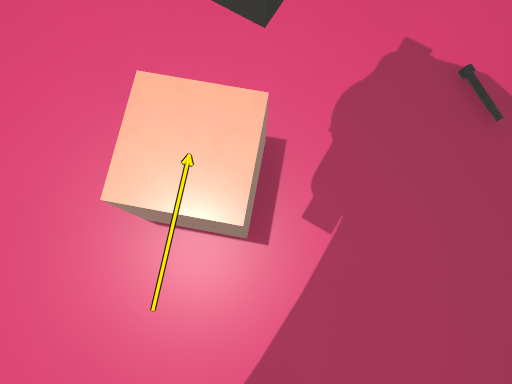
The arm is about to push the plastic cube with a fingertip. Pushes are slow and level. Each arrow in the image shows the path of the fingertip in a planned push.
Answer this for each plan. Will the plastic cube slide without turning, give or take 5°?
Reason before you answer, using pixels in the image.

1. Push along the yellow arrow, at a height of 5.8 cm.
Center of mass: (198, 164)
Path: (152, 309) to (189, 155)
Looking along the push, its line passes 0.1 cm right of the center of mass.
That leaves almost no lever to turn it.
Answer: Yes
